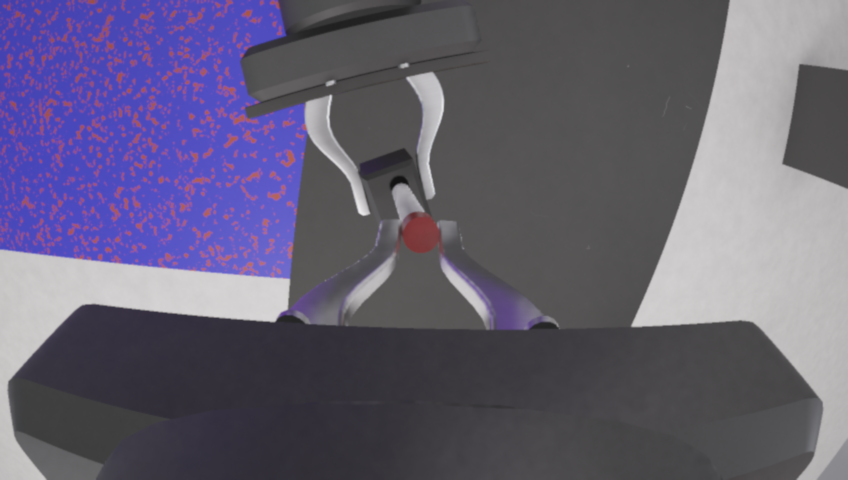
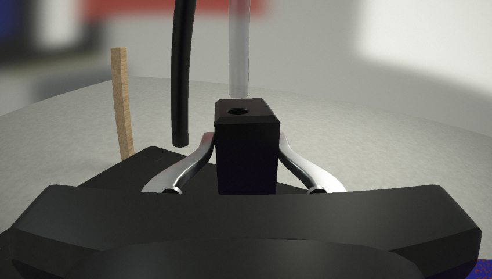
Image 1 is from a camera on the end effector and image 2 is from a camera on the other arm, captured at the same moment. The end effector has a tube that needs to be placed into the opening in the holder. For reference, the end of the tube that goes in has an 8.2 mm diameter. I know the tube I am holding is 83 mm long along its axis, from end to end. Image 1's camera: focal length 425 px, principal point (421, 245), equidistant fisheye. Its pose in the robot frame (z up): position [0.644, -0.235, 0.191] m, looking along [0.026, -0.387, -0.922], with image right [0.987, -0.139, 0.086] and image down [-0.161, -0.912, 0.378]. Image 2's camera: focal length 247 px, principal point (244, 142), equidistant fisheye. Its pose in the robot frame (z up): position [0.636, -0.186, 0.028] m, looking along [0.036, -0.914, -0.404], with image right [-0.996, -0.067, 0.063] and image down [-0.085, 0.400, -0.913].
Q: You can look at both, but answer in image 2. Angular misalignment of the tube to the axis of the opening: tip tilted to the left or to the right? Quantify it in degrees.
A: Left, 1°
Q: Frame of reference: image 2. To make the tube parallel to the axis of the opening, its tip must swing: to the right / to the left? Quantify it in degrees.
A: Right, 1°
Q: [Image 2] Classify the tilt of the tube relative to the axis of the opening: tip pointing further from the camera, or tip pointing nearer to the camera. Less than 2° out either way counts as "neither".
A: Further
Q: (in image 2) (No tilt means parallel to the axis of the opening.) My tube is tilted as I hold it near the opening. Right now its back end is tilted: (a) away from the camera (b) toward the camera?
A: b
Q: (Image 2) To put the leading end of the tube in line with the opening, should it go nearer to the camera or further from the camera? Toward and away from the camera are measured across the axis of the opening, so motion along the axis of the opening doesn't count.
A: Nearer
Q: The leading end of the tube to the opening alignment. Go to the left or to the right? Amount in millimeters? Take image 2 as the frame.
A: 0 mm
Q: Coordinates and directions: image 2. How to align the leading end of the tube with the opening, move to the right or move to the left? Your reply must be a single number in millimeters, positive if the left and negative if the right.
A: 0
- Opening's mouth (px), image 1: (399, 185)
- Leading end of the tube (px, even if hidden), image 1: (401, 192)
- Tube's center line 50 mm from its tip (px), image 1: (410, 212)
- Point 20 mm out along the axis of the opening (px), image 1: (404, 195)
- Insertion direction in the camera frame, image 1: [-0.15, -0.36, 0.92]
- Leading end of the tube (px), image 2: (238, 95)
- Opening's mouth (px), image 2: (238, 110)
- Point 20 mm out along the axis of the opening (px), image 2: (237, 63)
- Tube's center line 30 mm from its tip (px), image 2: (239, 23)
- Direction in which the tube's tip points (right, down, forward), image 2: [-0.01, 0.86, 0.51]
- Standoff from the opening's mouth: 6 mm
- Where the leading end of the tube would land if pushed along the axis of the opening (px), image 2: (238, 109)
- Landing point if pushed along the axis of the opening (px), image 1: (399, 189)
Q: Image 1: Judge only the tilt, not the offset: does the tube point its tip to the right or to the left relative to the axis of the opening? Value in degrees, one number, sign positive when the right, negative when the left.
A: 2
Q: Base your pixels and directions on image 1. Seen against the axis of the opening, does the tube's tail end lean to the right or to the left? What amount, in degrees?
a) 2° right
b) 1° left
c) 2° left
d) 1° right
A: c
